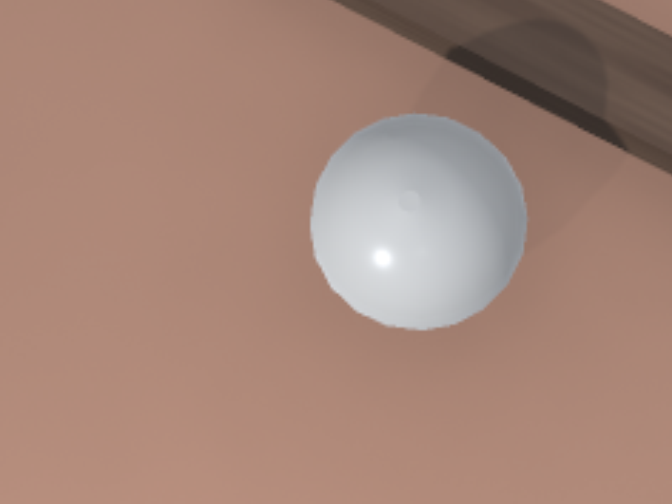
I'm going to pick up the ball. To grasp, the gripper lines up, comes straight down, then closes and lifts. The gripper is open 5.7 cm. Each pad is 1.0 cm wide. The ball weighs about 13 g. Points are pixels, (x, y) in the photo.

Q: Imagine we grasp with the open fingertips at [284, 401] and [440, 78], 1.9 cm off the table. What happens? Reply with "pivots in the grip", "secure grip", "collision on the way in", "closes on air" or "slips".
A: secure grip
